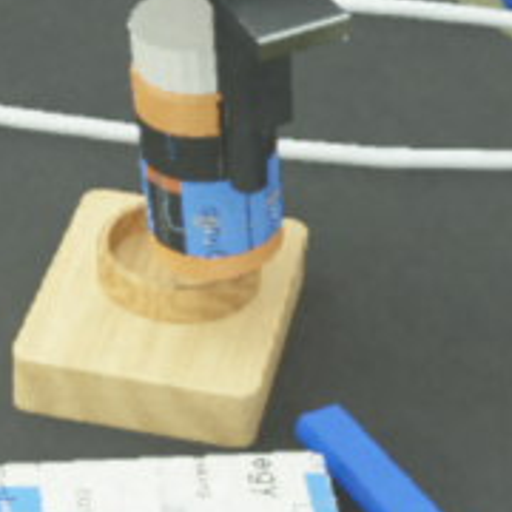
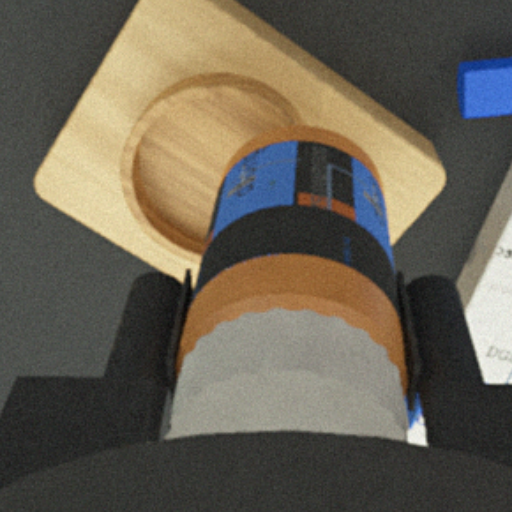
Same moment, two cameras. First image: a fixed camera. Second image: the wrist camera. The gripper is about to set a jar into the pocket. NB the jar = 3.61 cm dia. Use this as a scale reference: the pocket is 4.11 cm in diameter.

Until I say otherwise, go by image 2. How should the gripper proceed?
Swing the jar's tail end 7.5 degrees toward the viewer, pivoting on its leading end. Shift the jar 19.2 mm to the left and 4.9 mm away from the viewer. Then slide it straight in.

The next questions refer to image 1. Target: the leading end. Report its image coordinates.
(217, 243)

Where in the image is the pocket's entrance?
(180, 242)

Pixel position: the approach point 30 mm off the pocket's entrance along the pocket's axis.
(185, 150)

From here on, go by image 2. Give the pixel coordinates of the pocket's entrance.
(217, 181)

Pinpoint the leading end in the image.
(301, 195)

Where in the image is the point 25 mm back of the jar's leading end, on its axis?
(297, 263)

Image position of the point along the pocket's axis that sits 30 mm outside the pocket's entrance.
(201, 239)

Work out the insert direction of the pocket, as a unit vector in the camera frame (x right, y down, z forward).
[0.04, -0.44, 0.89]

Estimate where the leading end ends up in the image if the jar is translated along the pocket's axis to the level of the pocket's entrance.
(301, 175)

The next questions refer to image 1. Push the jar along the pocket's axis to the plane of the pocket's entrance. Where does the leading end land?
(215, 279)
